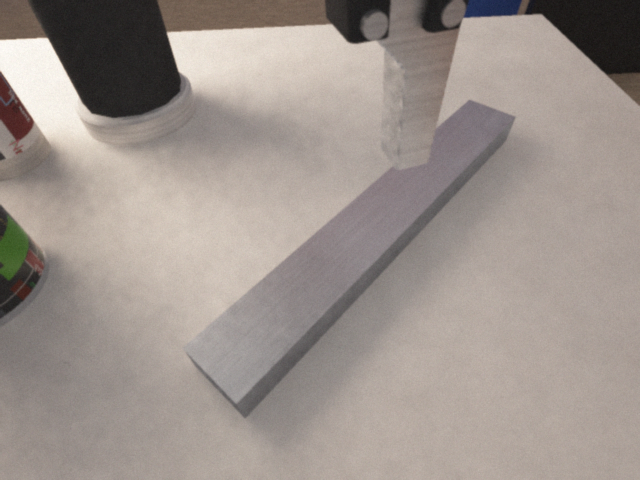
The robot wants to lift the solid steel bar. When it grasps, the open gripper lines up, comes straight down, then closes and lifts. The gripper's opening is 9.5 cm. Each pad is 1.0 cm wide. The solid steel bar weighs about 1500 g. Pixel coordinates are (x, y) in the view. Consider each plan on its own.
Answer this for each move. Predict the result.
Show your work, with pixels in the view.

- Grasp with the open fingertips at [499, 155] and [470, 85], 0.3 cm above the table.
Way in: clear.
The fingers overlap it by 1.7 cm from their tips.
They only catch its edge, so the first finger pushes it aside.
Answer: A finger catches its edge, and pushes it aside.

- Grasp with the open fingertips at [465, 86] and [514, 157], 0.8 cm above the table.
Way in: clear.
The fingers overlap it by 1.3 cm from their tips.
They only catch its edge, so the first finger pushes it aside.
Answer: A finger catches its edge, and pushes it aside.
